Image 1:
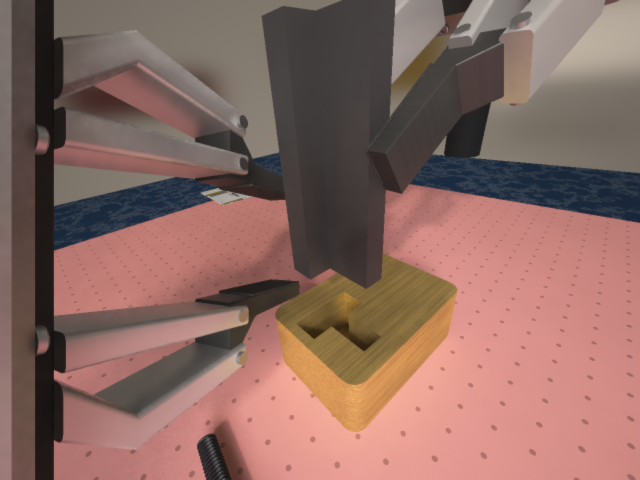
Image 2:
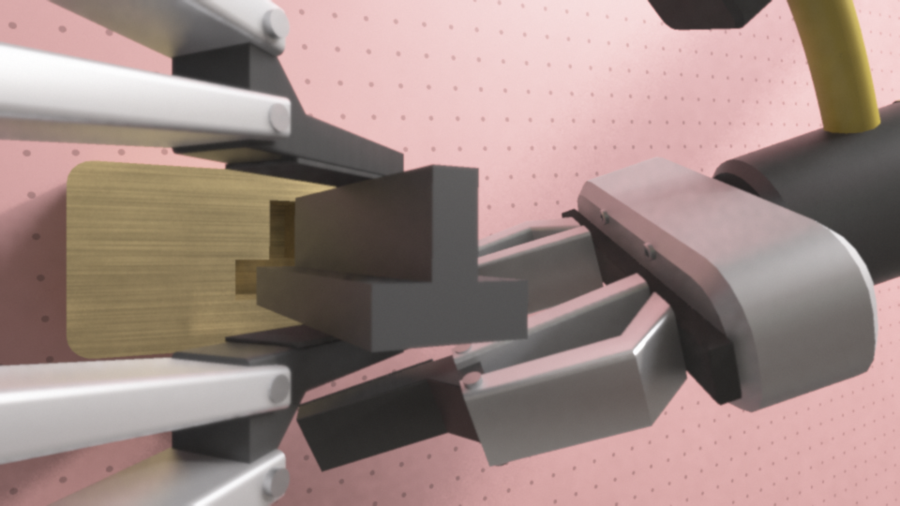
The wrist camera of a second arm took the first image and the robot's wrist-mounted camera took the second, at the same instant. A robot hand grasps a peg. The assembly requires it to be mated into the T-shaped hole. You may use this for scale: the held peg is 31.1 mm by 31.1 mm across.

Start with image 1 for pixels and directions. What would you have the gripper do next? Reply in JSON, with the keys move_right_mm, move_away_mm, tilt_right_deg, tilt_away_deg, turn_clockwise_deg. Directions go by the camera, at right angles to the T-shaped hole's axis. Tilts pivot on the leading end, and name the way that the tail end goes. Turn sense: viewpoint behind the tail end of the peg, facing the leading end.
{"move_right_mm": -0.7, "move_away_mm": -0.7, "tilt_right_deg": 0, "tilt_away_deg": 0, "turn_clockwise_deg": 0}

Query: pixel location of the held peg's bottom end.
(345, 268)

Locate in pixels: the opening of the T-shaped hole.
(345, 323)

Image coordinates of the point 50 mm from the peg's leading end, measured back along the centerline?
(342, 146)

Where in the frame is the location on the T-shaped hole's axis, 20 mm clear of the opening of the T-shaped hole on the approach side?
(344, 290)

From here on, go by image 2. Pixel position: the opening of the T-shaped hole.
(286, 249)

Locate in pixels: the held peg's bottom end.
(310, 250)

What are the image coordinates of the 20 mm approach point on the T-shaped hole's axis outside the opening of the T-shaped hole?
(302, 250)

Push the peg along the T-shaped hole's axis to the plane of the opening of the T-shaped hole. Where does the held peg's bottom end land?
(283, 249)

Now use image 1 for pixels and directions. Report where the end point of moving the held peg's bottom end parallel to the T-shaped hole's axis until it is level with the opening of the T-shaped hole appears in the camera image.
(346, 322)

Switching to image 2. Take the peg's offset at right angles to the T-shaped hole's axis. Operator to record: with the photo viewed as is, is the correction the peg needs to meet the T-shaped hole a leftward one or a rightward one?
Rightward
